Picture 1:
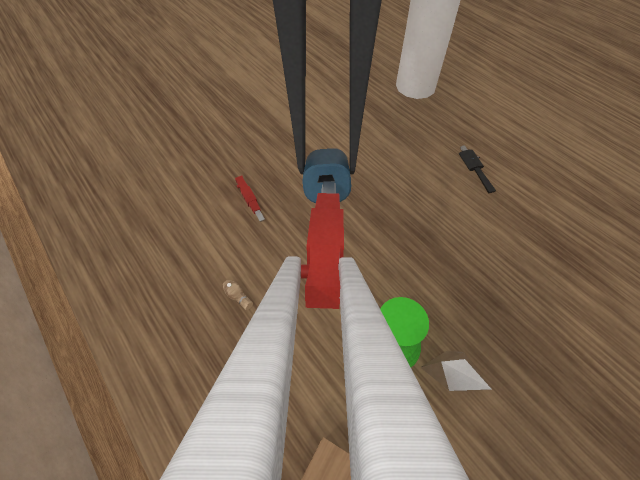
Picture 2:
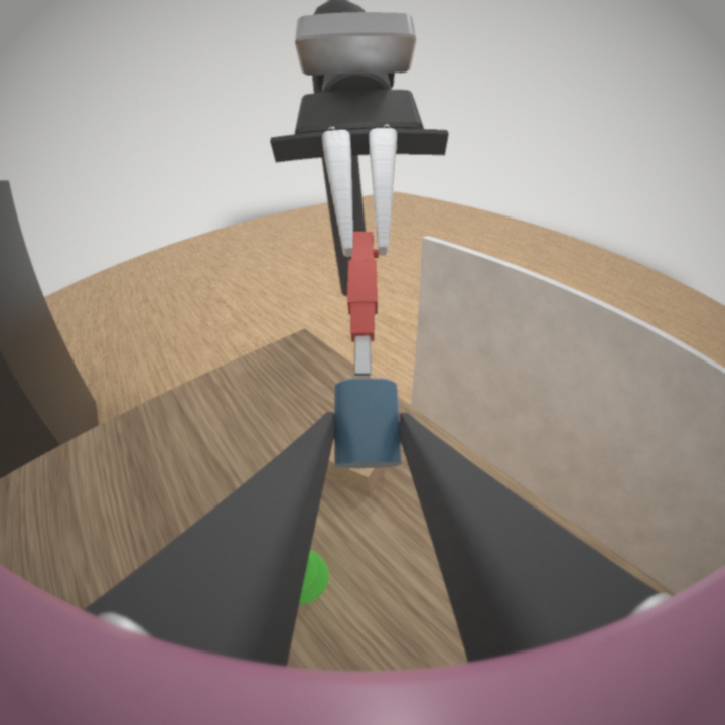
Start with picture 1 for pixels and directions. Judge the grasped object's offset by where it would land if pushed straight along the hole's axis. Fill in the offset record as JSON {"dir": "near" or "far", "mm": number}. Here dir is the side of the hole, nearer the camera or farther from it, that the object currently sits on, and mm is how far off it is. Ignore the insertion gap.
{"dir": "far", "mm": 1.0}

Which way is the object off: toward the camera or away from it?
Away from the camera, 1.0 mm.

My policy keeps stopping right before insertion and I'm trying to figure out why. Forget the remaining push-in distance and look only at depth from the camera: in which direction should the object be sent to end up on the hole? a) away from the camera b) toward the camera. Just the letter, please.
b

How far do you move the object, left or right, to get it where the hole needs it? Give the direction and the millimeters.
1.5 mm left

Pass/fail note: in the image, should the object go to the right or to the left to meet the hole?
To the left

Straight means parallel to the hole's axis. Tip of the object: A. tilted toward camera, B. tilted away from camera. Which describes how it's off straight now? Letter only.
A

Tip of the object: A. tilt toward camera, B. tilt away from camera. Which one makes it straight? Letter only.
B

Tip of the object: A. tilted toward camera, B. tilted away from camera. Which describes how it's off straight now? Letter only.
A

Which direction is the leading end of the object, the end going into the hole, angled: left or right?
right

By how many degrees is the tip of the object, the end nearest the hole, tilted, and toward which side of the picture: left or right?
2° to the right
